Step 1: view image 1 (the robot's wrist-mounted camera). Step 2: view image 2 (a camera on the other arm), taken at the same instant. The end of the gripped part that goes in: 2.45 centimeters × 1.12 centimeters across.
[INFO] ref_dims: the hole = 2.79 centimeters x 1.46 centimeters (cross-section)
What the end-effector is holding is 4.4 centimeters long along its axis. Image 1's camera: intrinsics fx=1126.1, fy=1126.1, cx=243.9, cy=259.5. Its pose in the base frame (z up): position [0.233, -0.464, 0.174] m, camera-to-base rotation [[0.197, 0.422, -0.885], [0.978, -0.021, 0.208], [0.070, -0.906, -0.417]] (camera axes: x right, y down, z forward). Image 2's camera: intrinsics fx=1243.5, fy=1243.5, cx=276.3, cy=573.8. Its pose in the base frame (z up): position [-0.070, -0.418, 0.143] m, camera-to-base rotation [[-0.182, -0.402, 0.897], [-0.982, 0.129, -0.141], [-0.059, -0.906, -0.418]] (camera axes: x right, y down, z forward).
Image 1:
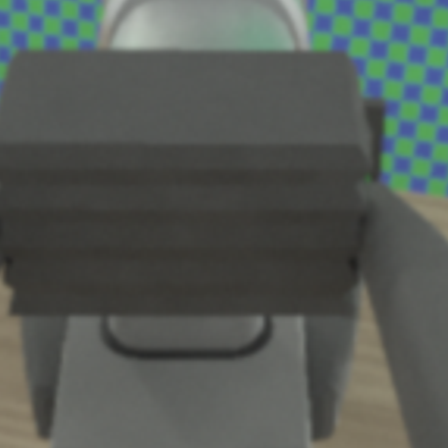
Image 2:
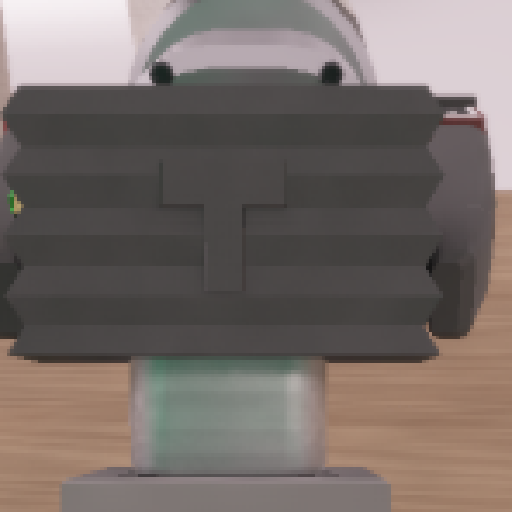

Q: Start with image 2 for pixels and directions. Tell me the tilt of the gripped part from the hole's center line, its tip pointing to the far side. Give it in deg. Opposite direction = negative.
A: 0

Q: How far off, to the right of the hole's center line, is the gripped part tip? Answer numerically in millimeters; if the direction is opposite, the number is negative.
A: 0.0

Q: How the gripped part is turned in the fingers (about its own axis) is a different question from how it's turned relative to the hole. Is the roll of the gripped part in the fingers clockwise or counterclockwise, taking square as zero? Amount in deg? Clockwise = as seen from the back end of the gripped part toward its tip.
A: 0°
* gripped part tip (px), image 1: [186, 325]
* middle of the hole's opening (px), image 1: [186, 326]
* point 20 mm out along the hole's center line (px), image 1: [183, 231]
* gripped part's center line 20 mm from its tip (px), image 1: [183, 230]
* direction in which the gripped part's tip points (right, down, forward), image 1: [-0.02, 0.74, 0.67]
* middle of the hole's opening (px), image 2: [228, 474]
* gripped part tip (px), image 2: [228, 473]
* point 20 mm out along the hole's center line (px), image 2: [228, 312]
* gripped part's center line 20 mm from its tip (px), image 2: [228, 311]
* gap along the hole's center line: 0.2 mm
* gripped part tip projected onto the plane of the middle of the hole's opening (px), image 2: [228, 474]
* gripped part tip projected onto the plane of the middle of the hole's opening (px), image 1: [186, 326]
